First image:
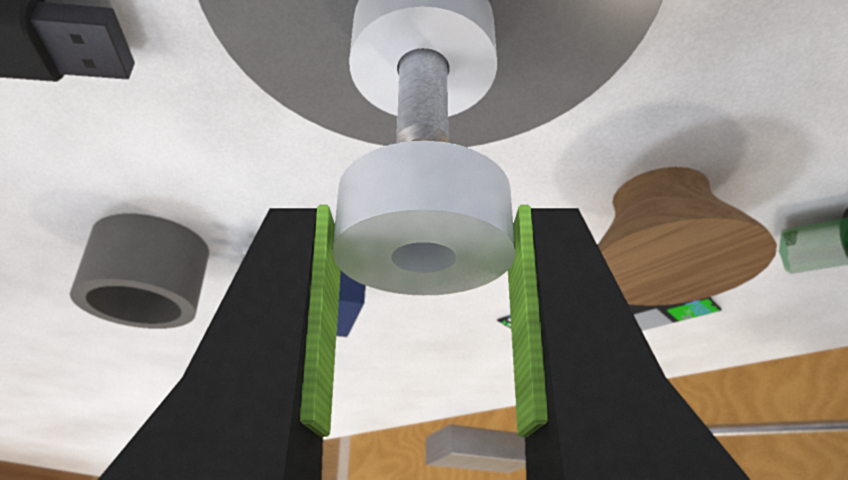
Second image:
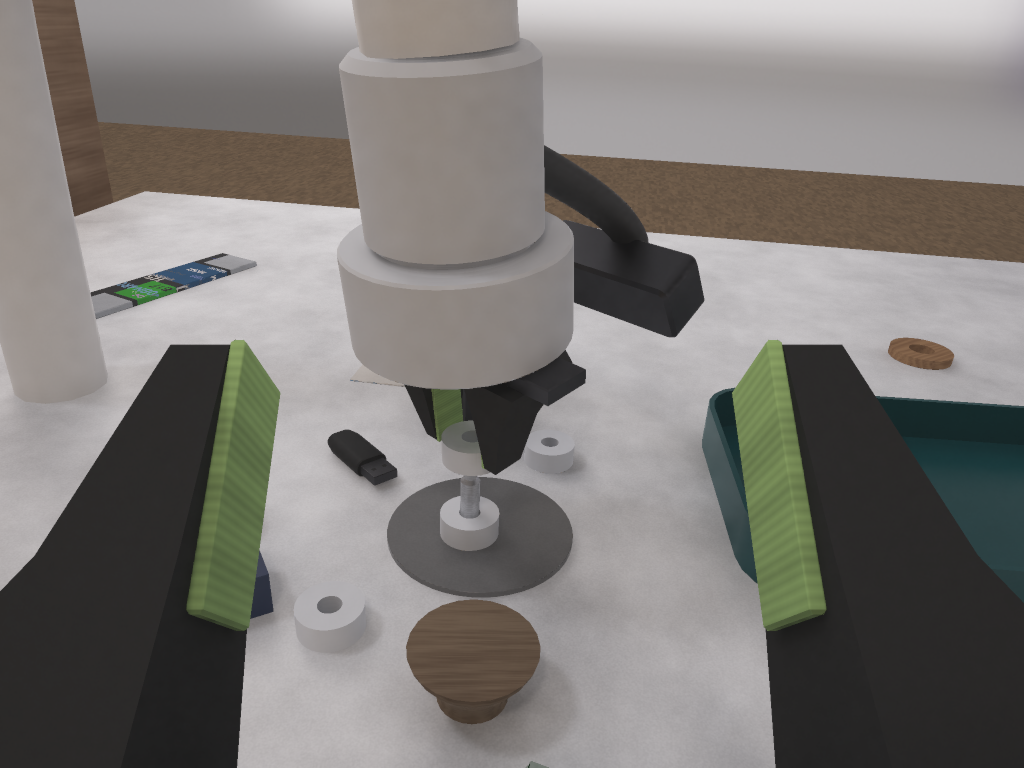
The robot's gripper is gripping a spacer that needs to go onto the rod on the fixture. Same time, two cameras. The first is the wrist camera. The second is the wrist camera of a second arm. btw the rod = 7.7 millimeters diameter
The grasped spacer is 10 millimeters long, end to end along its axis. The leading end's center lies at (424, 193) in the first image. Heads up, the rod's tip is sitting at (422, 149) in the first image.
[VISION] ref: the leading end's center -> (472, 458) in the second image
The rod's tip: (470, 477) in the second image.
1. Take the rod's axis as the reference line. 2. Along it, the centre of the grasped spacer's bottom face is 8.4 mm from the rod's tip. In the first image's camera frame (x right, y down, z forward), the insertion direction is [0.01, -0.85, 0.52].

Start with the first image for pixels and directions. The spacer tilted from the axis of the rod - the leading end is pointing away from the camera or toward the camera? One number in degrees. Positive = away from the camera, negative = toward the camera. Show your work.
Leading end at (424, 193)
10 mm back along its center line: (423, 257)
If it were straight, that would be at (423, 256)
The difference has a component of 1.2 px away from the camera
At about 3.82 px/mm, that's 1.2 / 3.82 = 0.3 mm
Its back end leans asin(0.3 / 10) = 2° that way, so its leading end points toward the camera
So: -2

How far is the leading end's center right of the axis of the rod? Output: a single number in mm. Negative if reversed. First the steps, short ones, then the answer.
Leading end at (424, 193), rod at (422, 149)
Gap along the axis ≈ 8.4 mm
Pushed straight on, it lands at (424, 146)
Its miss has a component of 2.6 px right
Scale that way ≈ 6.87 px/mm
Offset = 2.6 / 6.87 = 0.4 mm
So: 0.4

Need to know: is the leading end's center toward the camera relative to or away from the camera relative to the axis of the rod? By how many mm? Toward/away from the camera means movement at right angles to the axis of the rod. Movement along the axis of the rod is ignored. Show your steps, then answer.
The first image: leading end at (424, 193), rod at (422, 149)
The second image: leading end at (472, 458), rod at (470, 477)
Let g be the gap along the axis, d the offset away from the first image's camera, and s the offset to the right in the first image
s ≈ 0.4 mm
In the first image it looks 6.0 mm out along the axis: 0.77 g + 0.64 d = 6.0
In the second image it looks 7.0 mm out along the axis: 0.83 g - 0.38 d - 0.41 s = 7.0
Solving: g = 8.3 mm, d = -0.7 mm
So: 0.7 mm toward
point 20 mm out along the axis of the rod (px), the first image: (420, 269)
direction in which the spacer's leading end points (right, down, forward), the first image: [0.01, -0.87, 0.49]
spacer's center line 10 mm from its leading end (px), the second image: (472, 436)
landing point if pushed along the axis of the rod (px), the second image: (472, 477)
